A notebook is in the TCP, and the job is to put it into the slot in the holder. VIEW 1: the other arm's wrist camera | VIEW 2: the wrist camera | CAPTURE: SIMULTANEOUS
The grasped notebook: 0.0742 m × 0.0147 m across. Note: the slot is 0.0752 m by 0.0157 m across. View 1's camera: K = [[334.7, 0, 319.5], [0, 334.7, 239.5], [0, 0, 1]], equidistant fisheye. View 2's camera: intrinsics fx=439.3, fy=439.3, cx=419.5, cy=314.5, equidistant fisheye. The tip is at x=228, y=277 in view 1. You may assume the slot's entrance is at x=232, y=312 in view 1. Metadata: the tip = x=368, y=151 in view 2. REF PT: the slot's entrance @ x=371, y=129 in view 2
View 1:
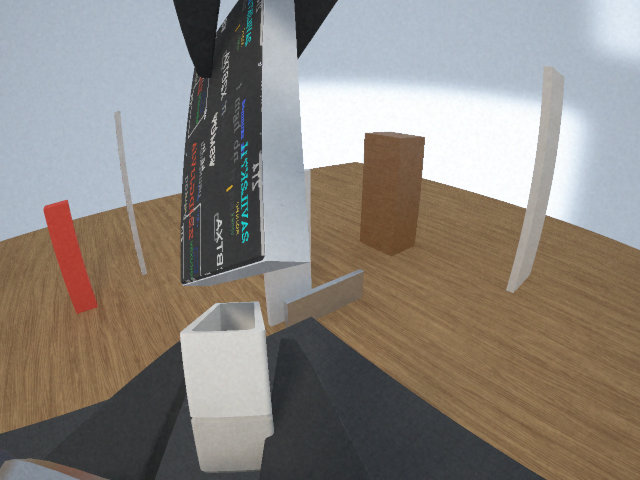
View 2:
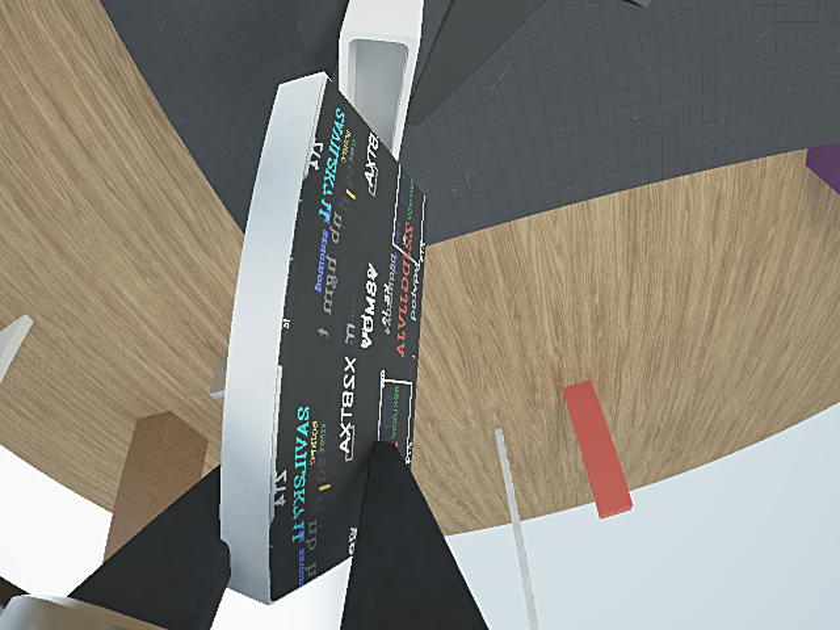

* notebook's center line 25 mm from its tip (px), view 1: x=227, y=205
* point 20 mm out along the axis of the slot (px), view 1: x=229, y=254
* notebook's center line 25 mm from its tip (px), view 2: x=358, y=228
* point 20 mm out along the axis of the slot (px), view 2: x=364, y=180
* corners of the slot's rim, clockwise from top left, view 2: x=348, y=37, x=410, y=44, x=386, y=191, x=346, y=187
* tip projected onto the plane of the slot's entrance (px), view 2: x=372, y=121
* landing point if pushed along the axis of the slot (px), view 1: x=230, y=313
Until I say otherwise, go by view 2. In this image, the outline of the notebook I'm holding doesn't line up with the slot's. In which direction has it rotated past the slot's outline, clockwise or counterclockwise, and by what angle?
Counterclockwise, 27.5°.
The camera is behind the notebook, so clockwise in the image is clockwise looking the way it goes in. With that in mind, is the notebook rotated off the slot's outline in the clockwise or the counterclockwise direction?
It's rotated off in the counterclockwise direction.
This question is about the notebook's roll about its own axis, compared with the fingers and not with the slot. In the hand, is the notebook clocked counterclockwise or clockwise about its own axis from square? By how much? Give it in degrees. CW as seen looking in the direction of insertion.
19.7° counterclockwise
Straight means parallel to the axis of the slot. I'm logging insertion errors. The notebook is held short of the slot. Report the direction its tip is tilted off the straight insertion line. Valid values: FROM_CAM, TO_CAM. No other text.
TO_CAM
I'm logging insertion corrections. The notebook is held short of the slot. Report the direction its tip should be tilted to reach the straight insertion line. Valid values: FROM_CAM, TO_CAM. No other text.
FROM_CAM
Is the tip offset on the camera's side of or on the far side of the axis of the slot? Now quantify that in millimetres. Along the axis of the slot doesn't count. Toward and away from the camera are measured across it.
4 mm to the camera's side
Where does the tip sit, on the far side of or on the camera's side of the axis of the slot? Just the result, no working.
camera's side
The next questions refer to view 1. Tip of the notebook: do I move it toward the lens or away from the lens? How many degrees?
Away from the lens, 6.2°
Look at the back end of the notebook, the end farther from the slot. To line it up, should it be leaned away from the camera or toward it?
Toward it
